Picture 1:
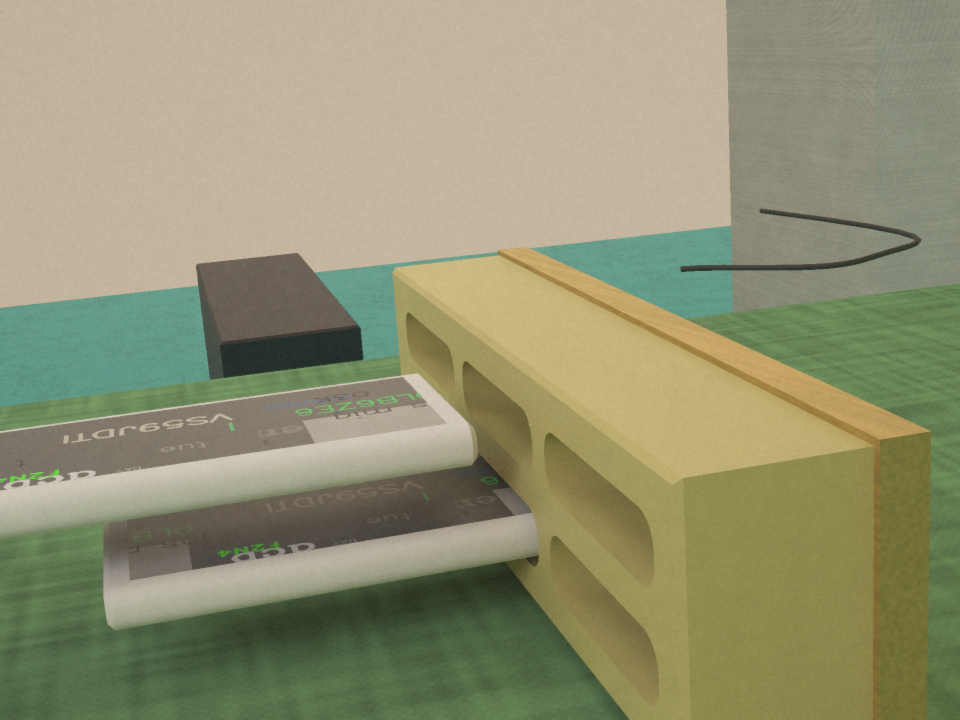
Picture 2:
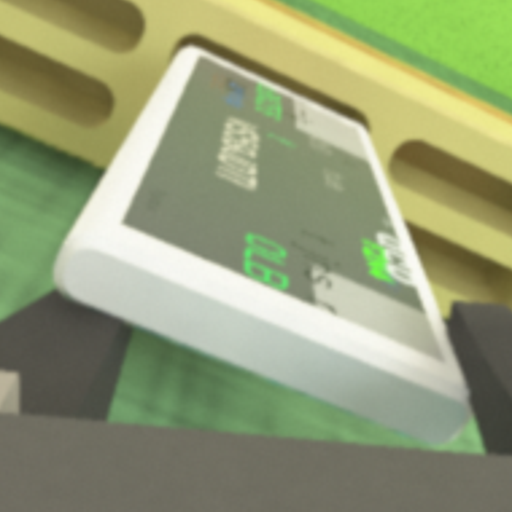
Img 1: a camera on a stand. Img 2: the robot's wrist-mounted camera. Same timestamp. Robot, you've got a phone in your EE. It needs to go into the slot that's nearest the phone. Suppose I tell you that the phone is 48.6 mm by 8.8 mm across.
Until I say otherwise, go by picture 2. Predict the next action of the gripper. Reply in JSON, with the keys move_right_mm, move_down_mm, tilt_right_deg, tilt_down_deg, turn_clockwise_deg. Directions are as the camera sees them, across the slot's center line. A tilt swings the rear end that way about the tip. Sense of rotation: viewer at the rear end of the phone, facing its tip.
{"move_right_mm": -0.3, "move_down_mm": 0.8, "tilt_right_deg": 0, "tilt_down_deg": 0, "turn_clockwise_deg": 0}
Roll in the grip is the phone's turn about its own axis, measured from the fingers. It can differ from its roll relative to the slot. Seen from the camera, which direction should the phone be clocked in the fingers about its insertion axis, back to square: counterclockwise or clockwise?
counterclockwise
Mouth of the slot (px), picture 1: (494,412)
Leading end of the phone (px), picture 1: (447,415)
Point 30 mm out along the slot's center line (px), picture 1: (357,432)
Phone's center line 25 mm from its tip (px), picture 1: (332,432)
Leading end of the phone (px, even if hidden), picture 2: (271,103)
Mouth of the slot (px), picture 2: (270,97)
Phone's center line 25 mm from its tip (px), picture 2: (271,131)
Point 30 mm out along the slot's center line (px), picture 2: (269,128)
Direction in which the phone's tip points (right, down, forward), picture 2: [0.02, -0.40, 0.92]
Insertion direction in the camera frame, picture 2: [0.02, -0.40, 0.92]
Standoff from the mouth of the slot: 1.02 cm
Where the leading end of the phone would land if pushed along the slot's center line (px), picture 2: (271,93)
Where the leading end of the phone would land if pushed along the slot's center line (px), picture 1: (494,408)
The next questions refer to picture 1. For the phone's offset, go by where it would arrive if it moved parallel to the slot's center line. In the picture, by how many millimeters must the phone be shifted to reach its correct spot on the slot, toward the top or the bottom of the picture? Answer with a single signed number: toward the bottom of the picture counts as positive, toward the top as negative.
+0.8 mm
